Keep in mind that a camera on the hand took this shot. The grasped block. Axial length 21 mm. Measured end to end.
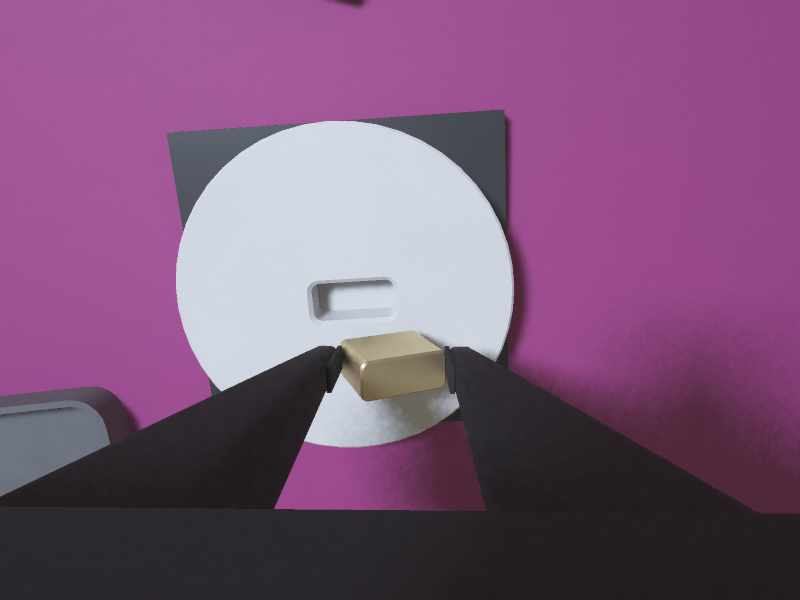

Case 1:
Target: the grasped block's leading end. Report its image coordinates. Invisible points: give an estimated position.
(378, 352)
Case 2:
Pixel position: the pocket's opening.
(353, 301)
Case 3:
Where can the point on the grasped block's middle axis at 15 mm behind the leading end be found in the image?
(397, 368)
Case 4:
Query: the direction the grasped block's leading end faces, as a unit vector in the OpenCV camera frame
[-0.39, -0.24, 0.89]
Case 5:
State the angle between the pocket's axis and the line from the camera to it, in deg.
16.9
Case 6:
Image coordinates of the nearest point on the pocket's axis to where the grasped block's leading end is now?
(350, 311)
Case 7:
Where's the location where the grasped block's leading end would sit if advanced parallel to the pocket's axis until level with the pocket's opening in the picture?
(380, 339)
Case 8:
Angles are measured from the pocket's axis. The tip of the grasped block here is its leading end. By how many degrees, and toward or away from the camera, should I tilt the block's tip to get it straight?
5.9 degrees, toward the camera.
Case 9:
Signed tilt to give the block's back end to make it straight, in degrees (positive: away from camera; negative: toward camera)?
+5.9°
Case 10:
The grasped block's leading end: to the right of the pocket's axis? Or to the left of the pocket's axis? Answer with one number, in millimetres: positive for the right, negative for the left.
+11.3
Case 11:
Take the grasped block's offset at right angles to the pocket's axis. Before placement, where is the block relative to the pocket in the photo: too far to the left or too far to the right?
It's too far to the right.
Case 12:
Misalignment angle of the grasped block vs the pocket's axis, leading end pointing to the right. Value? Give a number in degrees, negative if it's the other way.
-22.4
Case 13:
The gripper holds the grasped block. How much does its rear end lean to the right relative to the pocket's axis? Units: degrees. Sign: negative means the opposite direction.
+22.4
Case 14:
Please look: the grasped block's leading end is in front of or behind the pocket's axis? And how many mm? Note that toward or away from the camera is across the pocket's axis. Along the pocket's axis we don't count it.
11.3 mm behind
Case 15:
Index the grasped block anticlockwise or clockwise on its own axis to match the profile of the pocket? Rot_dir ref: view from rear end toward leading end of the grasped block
anticlockwise
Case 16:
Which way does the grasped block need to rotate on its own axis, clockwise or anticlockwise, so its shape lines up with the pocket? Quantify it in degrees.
3.7° anticlockwise
